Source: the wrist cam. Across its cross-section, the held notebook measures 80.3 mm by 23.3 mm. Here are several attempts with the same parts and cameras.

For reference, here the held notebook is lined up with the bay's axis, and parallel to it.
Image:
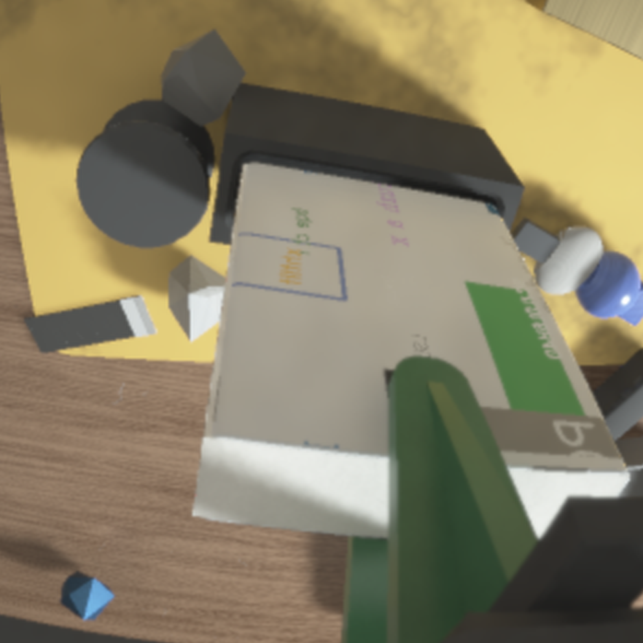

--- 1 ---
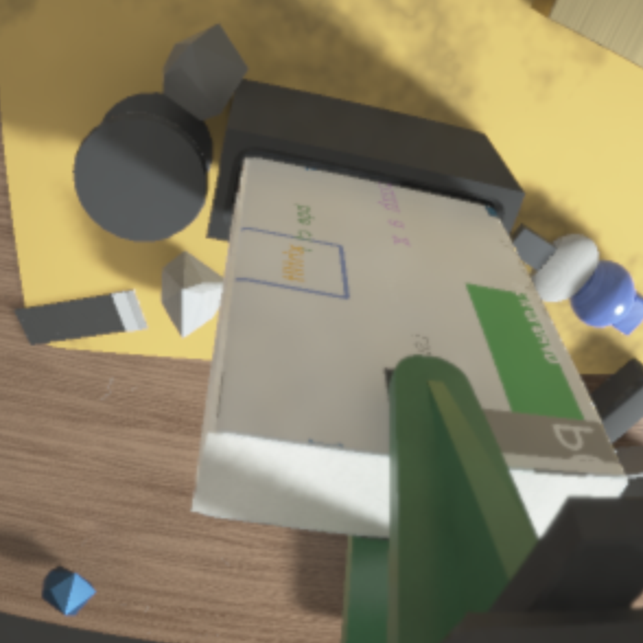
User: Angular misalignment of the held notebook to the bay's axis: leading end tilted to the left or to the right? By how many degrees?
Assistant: 0°
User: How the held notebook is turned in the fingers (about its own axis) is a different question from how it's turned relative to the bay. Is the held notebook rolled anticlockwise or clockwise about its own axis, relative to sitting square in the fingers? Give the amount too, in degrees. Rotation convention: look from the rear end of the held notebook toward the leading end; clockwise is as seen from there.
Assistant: 2° clockwise
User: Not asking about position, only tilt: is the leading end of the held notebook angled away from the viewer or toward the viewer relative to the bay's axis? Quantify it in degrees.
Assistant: 0°
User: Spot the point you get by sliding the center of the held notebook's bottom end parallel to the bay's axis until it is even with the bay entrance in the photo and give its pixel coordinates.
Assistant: [367, 215]

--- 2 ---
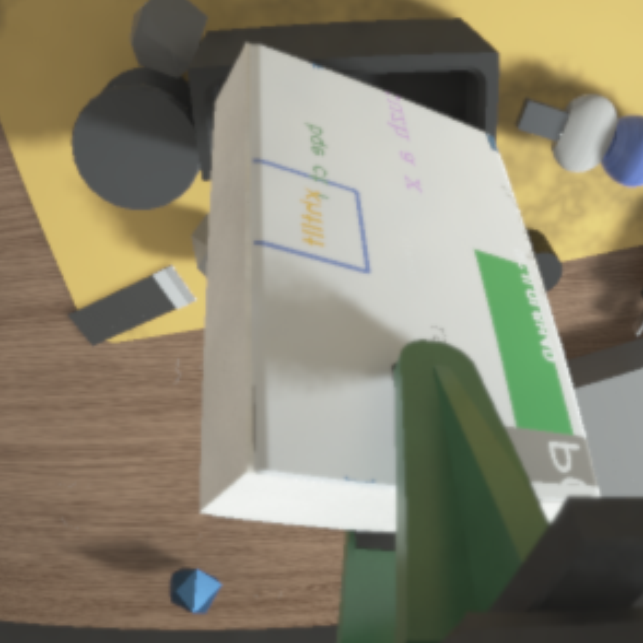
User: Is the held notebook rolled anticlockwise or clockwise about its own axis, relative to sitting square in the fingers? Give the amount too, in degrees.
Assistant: 14° clockwise
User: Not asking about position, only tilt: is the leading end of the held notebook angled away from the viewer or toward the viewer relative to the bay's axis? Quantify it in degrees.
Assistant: 20° toward
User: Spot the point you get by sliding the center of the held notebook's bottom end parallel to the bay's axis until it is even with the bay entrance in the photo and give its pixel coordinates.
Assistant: [358, 101]

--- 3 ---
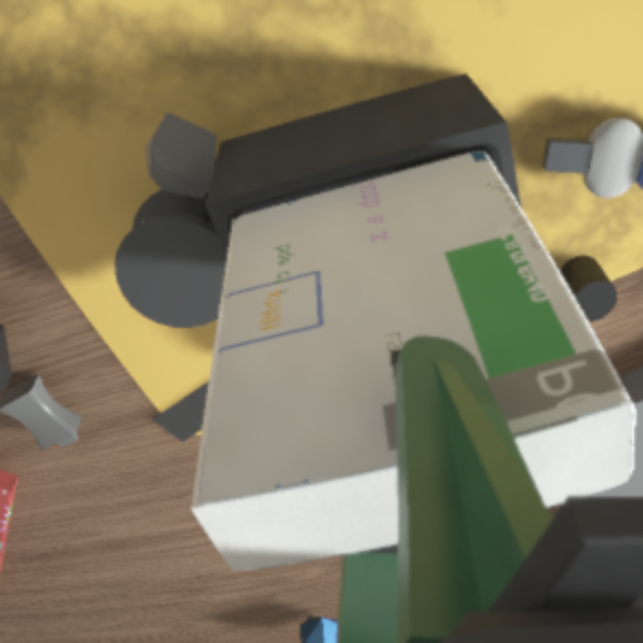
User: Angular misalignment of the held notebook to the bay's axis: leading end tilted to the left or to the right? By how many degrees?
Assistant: 0°
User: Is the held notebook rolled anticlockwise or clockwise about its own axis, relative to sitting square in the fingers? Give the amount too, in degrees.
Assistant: 28° anticlockwise
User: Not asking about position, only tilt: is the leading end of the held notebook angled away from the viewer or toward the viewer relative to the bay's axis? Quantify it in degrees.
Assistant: 0°
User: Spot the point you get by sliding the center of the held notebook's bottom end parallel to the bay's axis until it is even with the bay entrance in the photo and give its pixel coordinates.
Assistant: [368, 215]

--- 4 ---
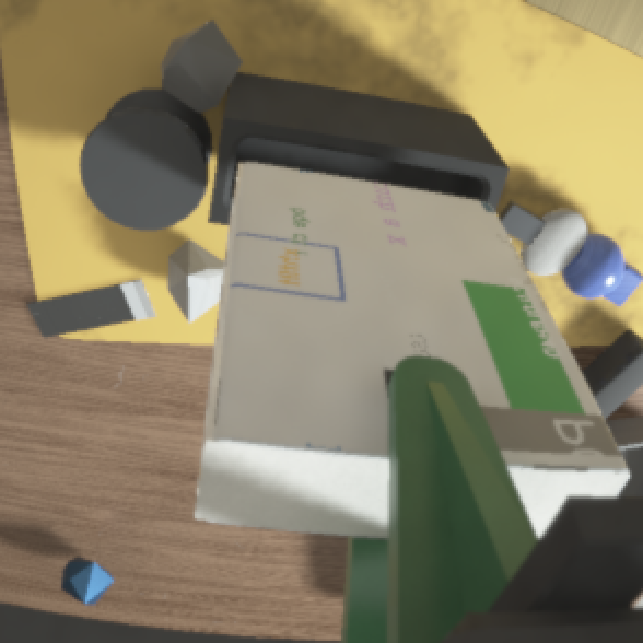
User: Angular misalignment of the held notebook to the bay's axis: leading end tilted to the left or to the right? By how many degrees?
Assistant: 0°
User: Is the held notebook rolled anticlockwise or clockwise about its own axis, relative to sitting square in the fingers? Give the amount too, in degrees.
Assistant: 0°
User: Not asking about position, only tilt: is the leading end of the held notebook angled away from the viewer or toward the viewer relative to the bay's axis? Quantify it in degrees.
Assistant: 0°
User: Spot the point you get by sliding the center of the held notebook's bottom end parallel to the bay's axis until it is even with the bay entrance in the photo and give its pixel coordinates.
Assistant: [359, 195]

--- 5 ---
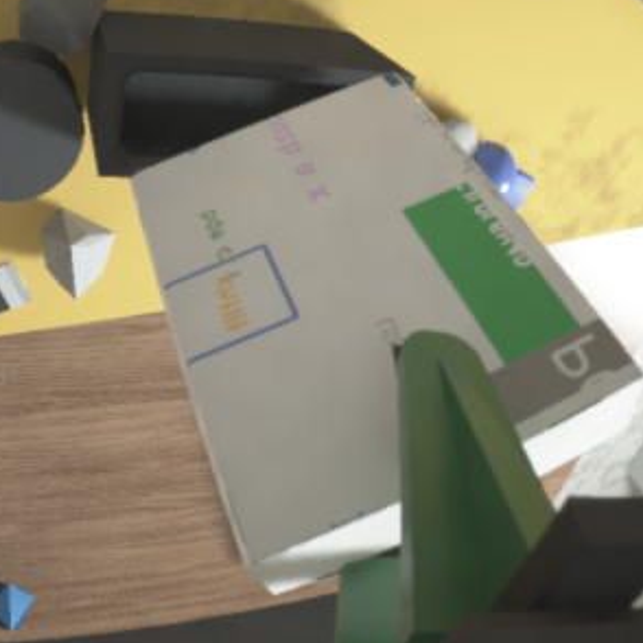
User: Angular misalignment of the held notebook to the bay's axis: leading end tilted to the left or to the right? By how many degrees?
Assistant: 1° left
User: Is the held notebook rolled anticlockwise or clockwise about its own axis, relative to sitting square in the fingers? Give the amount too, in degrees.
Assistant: 28° anticlockwise
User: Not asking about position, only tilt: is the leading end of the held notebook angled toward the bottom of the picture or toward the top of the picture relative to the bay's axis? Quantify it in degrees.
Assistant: 10° up
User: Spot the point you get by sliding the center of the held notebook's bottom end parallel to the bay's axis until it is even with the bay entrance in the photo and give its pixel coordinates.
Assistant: [262, 134]

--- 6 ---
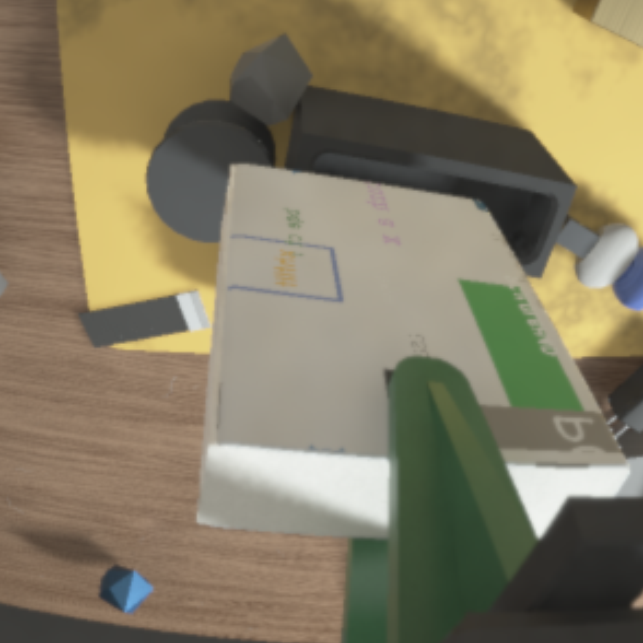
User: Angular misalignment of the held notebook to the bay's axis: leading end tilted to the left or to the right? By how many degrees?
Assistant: 2° left
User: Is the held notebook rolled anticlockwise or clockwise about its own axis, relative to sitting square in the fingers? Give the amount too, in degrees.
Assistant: 0°
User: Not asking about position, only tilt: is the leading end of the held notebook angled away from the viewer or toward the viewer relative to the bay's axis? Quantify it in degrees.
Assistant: 1° toward
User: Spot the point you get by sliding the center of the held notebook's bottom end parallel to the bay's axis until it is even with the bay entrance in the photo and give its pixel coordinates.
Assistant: [353, 198]

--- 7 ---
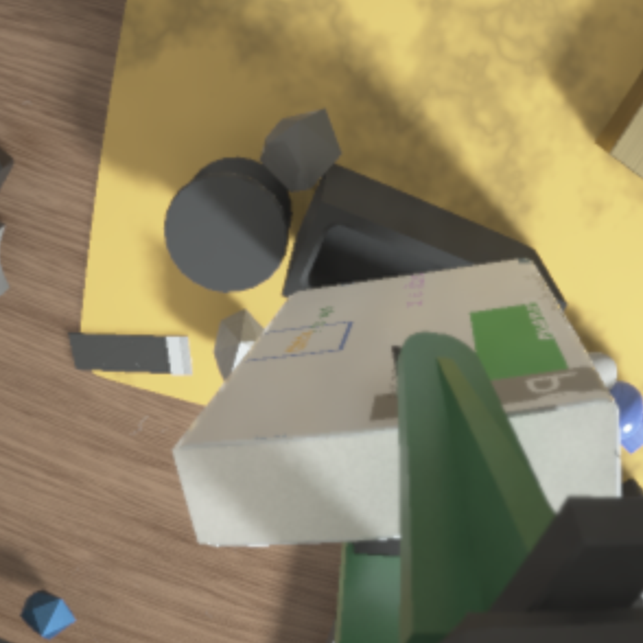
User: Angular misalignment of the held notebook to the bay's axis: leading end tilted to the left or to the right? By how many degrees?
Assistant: 4° right
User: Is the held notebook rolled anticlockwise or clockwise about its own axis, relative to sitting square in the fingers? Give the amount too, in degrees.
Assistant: 25° anticlockwise
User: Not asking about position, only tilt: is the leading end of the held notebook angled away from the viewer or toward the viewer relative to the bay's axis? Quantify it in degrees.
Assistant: 11° away
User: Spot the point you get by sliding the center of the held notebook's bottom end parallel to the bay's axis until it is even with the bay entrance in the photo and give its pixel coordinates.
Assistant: [412, 291]
